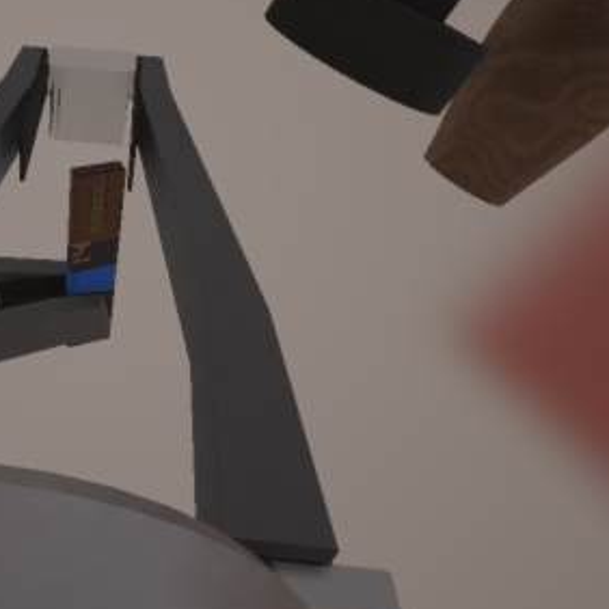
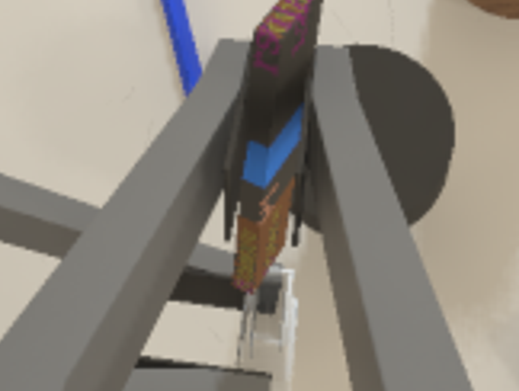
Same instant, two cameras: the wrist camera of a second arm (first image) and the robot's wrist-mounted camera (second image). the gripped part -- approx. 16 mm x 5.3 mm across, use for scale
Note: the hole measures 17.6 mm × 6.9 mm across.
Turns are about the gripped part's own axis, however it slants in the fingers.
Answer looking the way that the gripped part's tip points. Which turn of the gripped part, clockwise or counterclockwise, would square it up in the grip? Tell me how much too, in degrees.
Counterclockwise, 23°

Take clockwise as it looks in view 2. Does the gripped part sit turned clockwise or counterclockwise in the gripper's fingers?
Clockwise
